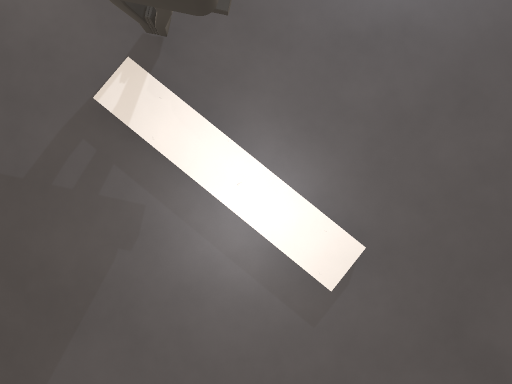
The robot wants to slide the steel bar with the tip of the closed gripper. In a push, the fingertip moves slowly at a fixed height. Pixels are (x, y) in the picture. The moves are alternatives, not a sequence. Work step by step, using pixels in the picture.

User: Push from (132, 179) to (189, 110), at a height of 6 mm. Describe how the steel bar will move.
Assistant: Center of mass: (228, 172)
Looking along the push, its line passes 58 mm left of the center of mass.
Pushing on the left turns it clockwise.
Answer: It slides, and turns clockwise by about 25° (seen from above).

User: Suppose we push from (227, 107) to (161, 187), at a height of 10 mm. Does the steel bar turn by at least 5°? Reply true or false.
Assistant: Center of mass: (228, 172)
Looking along the push, its line passes 34 mm right of the center of mass.
Pushing on the right turns it counterclockwise.
Answer: true

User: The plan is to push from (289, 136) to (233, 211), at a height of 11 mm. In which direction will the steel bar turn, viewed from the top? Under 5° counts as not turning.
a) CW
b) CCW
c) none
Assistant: Center of mass: (228, 172)
Looking along the push, its line passes 22 mm left of the center of mass.
Pushing on the left turns it clockwise.
Answer: a

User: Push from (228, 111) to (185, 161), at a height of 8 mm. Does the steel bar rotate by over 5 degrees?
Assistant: Center of mass: (228, 172)
Looking along the push, its line passes 32 mm right of the center of mass.
Pushing on the right turns it counterclockwise.
Answer: Yes.

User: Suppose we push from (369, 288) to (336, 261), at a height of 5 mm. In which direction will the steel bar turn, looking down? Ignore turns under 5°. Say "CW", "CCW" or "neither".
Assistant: Center of mass: (228, 172)
Looking along the push, its line passes 1 mm left of the center of mass.
That leaves almost no lever to turn it.
Answer: neither

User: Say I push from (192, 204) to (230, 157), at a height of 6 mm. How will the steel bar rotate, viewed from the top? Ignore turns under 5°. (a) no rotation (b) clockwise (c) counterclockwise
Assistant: Center of mass: (228, 172)
Looking along the push, its line passes 7 mm left of the center of mass.
Pushing on the left turns it clockwise.
Answer: b

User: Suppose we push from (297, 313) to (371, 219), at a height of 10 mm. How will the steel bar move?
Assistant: Center of mass: (228, 172)
Looking along the push, its line passes 113 mm right of the center of mass.
Pushing on the right turns it counterclockwise.
Answer: It slides, and turns counterclockwise by about 25° (seen from above).

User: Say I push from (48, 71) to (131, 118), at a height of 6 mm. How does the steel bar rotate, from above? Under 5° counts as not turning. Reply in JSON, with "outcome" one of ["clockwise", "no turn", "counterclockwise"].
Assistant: Center of mass: (228, 172)
The line of the push goes through the center of mass.
That leaves almost no lever to turn it.
Answer: {"outcome": "no turn"}
